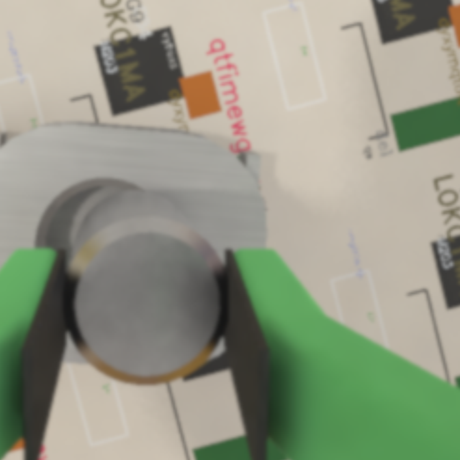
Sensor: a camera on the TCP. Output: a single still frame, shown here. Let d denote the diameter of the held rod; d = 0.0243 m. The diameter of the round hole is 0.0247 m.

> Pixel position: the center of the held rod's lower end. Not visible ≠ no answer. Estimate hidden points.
(134,248)
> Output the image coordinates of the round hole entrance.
(104,246)
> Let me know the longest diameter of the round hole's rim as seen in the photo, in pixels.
120 px
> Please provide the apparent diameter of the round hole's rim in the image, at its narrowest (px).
118 px
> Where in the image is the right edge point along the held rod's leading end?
(183,247)
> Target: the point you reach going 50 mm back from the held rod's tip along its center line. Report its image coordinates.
(146,298)
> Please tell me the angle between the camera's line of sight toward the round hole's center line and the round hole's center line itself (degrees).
11°
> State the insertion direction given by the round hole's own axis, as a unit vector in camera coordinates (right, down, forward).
[-0.03, -0.06, 1.00]
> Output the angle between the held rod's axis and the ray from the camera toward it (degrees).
9°
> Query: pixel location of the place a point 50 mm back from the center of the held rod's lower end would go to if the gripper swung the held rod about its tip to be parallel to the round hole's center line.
(141,316)
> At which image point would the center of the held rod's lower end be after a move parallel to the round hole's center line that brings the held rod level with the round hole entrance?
(134,247)
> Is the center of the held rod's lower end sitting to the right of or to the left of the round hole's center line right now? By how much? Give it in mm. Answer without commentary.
right, 6.1 mm
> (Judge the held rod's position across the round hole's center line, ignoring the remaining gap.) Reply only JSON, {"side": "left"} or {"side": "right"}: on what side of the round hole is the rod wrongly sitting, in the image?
{"side": "right"}
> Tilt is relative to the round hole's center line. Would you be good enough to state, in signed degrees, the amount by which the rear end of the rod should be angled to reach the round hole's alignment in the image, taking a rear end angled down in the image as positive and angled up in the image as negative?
+3°
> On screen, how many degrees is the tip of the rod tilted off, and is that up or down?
3°, down
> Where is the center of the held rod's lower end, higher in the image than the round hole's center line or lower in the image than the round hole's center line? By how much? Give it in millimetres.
lower, 0.2 mm
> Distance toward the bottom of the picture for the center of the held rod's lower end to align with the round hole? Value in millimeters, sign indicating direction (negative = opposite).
-0.2
